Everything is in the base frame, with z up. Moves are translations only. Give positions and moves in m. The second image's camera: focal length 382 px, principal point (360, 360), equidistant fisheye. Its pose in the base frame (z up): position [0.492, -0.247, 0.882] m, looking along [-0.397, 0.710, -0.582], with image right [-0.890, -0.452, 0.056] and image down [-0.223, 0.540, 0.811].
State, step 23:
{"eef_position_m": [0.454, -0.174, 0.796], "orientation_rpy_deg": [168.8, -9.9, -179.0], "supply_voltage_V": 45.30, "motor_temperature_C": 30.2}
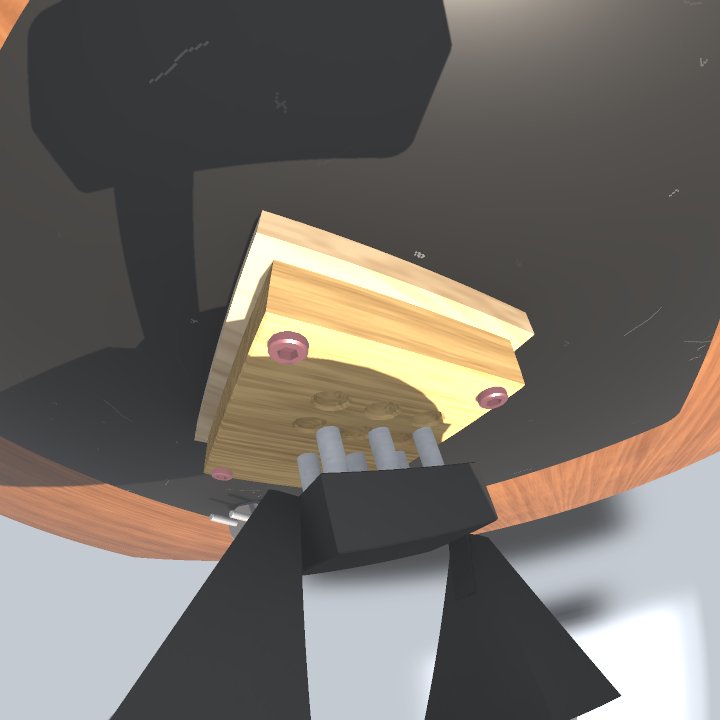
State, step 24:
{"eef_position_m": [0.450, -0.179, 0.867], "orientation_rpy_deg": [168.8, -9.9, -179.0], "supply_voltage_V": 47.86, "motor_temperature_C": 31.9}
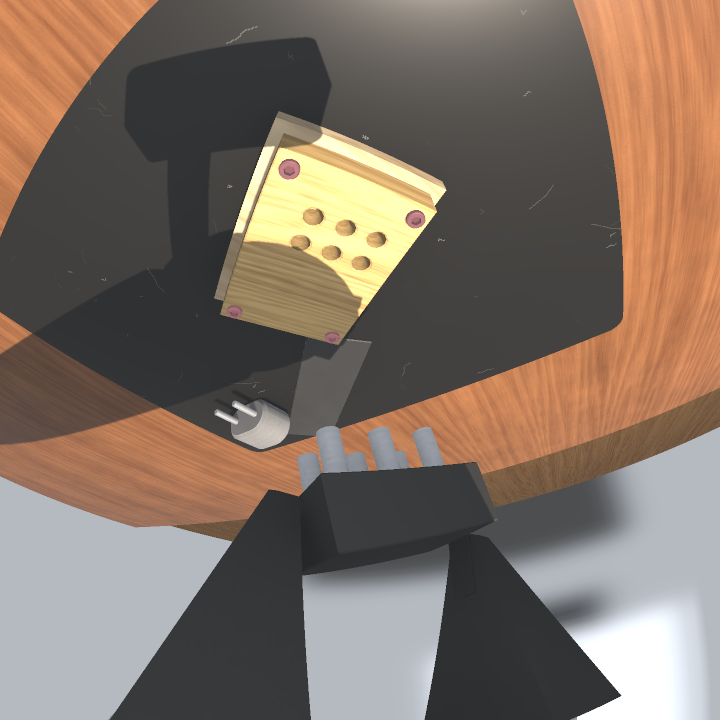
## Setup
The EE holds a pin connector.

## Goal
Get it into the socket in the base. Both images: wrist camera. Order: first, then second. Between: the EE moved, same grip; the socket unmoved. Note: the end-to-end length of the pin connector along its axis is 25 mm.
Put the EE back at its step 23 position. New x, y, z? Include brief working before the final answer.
Now at [0.450, -0.179, 0.867]
Move by [0.004, 0.005, -0.071]
x: 0.450 + 0.004 = 0.454
y: -0.179 + 0.005 = -0.174
z: 0.867 - 0.071 = 0.796
So: [0.454, -0.174, 0.796]
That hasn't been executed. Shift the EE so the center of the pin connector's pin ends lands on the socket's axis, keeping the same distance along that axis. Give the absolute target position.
[0.454, -0.176, 0.867]
